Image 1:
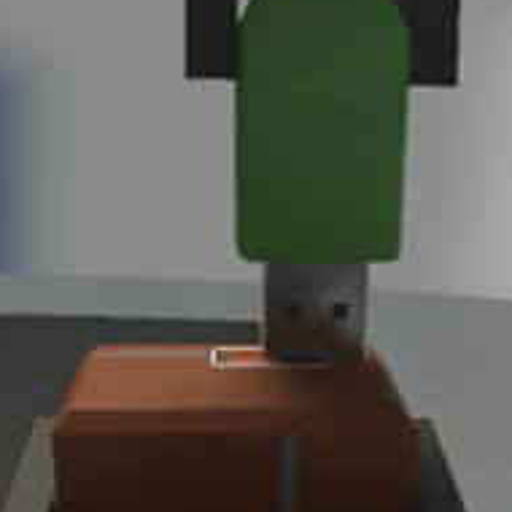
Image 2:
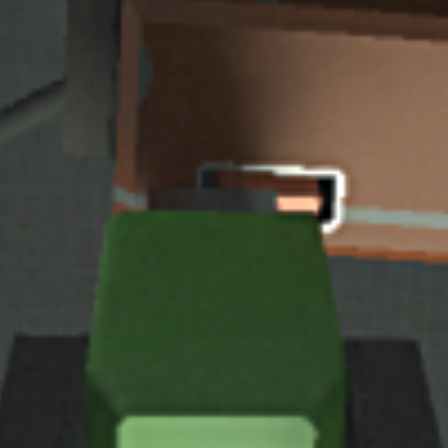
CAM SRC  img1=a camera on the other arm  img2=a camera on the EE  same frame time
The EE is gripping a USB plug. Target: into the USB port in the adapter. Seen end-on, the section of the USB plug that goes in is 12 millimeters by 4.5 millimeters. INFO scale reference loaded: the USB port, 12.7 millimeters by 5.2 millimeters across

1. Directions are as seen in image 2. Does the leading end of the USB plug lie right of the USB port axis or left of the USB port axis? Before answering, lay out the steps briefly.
Tip at x=212, y=210, USB port at x=268, y=196
Gap along the axis ≈ 0.2 mm
Pushed straight in, it lands at x=212, y=209
Its miss has a component of 57.4 px left
Scale that way ≈ 10.82 px/mm
Offset = 57.4 / 10.82 = 5.3 mm
Answer: Left
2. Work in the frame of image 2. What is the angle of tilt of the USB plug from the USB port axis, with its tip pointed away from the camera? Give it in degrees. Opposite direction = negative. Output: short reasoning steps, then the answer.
If it were straight, the USB plug would be seen about 24° from end-on
It's seen about 23° from end-on
Its tail end leans 24 - 23 = 1° toward the camera, so its tip points away from the camera
Answer: +1
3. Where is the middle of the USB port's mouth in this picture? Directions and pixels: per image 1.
x=269, y=357
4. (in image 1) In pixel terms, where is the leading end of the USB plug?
x=312, y=351
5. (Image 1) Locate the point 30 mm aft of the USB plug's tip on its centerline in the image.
x=319, y=95
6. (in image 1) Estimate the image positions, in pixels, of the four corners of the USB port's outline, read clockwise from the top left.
x=215, y=350, x=321, y=350, x=326, y=364, x=215, y=364
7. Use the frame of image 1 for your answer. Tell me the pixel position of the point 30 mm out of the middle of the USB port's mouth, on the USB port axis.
x=273, y=97
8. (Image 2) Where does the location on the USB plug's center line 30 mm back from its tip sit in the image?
x=214, y=368
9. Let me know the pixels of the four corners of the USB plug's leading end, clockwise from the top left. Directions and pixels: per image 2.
x=147, y=187, x=277, y=188, x=276, y=233, x=147, y=232
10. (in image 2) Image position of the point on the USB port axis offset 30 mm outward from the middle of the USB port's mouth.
x=283, y=357
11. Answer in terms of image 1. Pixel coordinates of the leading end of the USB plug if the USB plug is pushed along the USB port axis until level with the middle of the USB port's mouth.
x=312, y=353
